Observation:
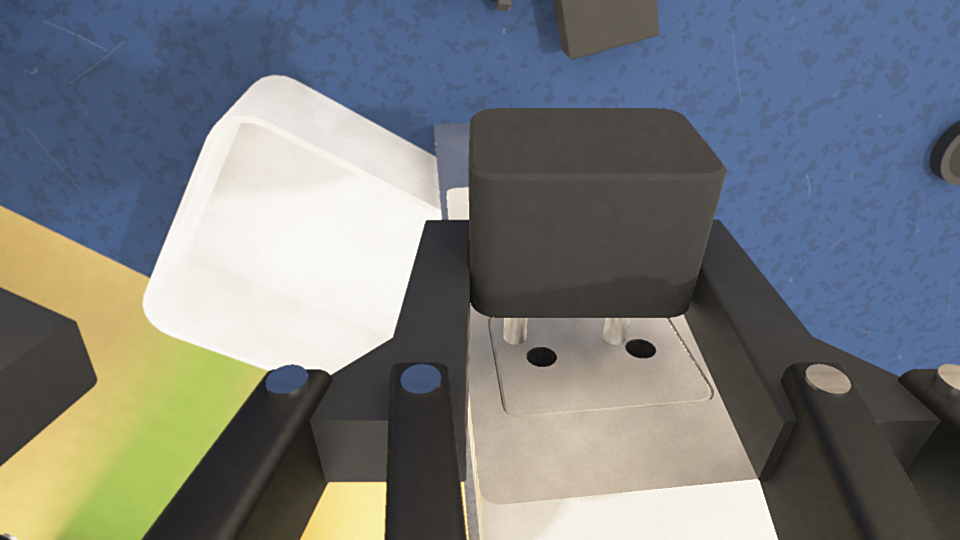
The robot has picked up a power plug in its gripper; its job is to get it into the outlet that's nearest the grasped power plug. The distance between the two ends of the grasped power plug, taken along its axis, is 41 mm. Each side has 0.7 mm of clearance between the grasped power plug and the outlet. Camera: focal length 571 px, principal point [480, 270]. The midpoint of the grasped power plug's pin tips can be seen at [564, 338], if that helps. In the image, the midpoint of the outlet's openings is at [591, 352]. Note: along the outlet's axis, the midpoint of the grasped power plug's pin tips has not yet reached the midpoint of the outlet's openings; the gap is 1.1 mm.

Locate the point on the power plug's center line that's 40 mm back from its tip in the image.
[587, 141]

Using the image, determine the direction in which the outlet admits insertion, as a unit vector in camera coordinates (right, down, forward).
[0.02, 0.84, 0.54]

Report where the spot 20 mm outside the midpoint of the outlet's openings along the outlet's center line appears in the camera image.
[600, 262]

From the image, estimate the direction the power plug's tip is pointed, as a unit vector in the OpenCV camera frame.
[0.00, 0.81, 0.58]

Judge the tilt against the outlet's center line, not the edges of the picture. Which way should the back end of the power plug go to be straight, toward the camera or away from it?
Away from the camera, by 3°.

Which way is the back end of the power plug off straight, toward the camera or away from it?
Toward the camera, by 3°.

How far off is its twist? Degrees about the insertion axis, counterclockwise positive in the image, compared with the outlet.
-5

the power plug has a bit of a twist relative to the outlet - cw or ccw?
cw

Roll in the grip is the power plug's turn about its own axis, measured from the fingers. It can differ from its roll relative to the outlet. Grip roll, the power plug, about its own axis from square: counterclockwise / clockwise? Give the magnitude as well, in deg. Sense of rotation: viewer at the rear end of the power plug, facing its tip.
0°

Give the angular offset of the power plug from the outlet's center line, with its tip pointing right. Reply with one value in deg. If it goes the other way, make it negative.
-2

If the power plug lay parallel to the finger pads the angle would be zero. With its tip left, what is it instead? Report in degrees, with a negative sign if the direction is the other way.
0

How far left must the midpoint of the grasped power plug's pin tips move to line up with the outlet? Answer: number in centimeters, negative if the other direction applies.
-0.5

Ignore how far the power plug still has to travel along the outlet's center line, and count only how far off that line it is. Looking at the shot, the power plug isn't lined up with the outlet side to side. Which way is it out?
Left

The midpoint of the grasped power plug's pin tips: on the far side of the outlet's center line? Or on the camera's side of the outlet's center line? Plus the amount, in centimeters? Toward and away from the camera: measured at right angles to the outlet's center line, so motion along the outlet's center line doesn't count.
Far side, 0.2 cm
